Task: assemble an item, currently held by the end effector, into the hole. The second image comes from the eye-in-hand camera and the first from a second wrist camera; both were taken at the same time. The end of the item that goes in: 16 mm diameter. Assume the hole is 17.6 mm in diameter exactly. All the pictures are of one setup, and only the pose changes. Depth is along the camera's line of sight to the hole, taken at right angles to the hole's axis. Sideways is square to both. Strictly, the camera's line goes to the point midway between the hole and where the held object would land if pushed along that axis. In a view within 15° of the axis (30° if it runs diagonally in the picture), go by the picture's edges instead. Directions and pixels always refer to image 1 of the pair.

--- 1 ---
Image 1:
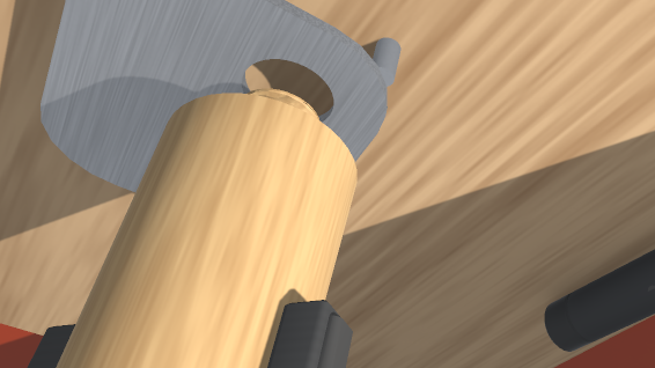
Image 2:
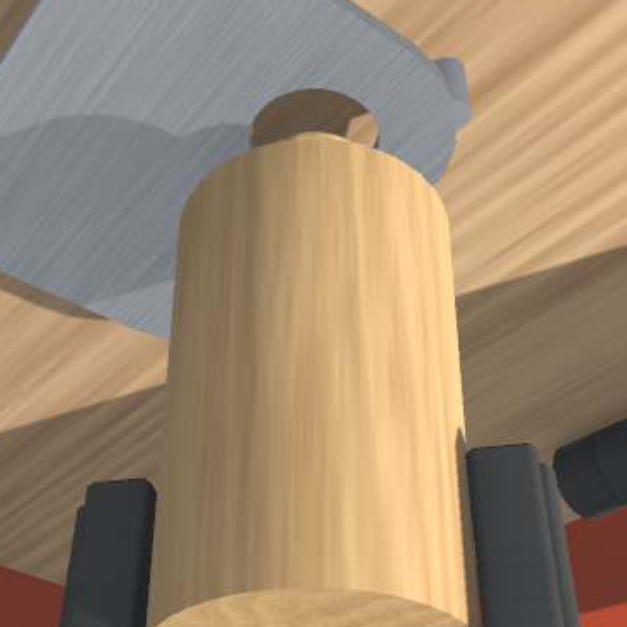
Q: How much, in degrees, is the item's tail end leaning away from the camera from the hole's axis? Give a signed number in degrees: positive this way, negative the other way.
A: 0.0

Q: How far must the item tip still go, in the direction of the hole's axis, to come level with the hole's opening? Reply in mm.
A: 6.6 mm

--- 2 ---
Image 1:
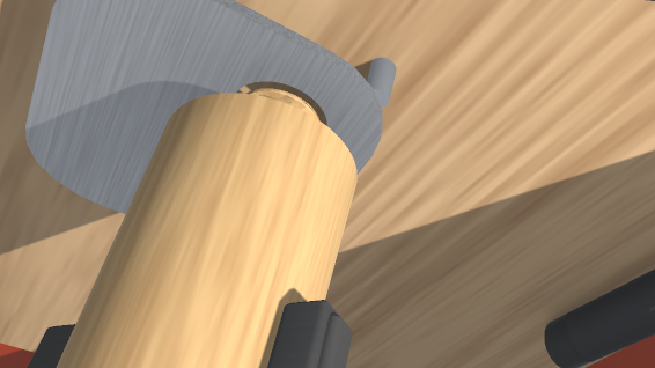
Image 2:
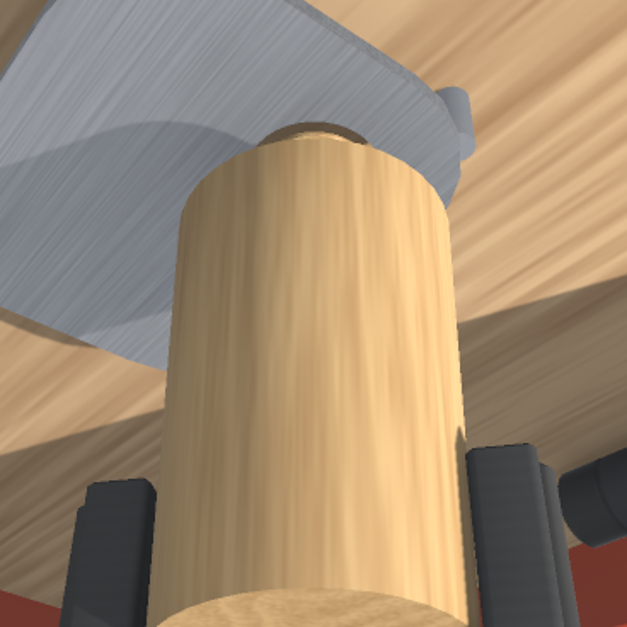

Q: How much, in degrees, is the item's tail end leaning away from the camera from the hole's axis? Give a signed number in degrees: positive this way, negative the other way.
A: 0.0

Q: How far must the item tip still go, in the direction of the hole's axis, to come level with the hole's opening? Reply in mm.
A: 0.2 mm
